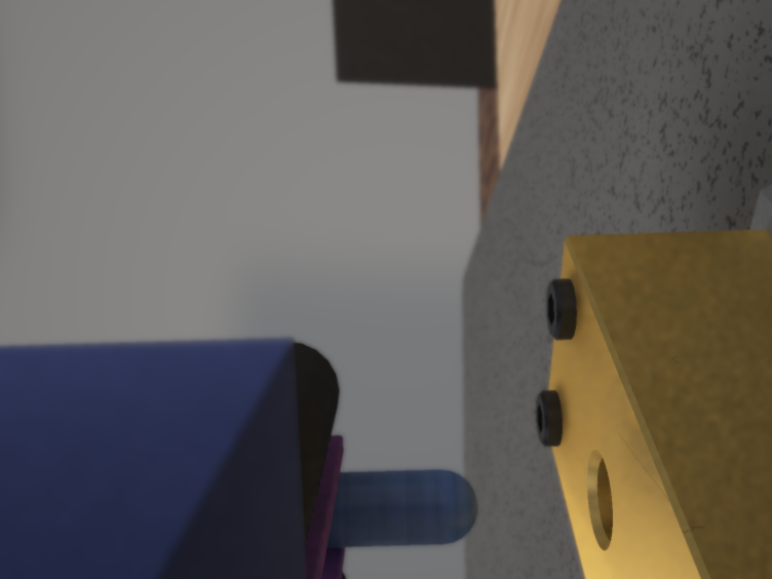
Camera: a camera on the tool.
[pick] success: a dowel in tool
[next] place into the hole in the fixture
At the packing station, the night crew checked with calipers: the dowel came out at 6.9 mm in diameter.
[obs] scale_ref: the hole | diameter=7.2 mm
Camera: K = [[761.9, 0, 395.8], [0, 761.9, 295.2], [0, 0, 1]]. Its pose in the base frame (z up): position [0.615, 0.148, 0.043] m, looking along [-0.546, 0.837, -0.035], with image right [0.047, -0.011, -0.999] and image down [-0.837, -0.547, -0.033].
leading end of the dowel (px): x=477, y=505
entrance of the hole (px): x=599, y=499
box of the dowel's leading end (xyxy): [475, 488, 479, 522]
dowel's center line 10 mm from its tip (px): x=370, y=508
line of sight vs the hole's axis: 76°
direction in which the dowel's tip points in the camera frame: [1.00, -0.03, -0.01]
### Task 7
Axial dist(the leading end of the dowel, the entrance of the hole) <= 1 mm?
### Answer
no
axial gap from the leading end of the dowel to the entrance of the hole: 10.5 mm
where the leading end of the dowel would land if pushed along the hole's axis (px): x=589, y=502
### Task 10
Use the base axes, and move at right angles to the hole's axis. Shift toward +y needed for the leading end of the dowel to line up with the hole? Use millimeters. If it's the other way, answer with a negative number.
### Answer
-2.3
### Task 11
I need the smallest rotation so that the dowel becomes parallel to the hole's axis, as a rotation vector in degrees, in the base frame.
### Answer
[0, 0, 0]
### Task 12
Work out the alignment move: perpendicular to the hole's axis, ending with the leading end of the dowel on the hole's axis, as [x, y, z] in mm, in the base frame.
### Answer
[3.0, -2.3, 0.2]
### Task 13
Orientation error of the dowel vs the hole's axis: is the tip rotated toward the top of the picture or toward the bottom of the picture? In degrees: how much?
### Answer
0°
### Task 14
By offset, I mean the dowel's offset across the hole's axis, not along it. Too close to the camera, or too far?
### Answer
Too far.
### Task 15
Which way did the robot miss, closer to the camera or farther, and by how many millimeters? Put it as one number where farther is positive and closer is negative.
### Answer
+3.7 mm
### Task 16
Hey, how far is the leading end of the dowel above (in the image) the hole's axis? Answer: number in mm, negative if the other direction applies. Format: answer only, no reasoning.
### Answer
-0.3
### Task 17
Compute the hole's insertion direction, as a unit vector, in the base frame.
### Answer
[0.07, 0.00, -1.00]
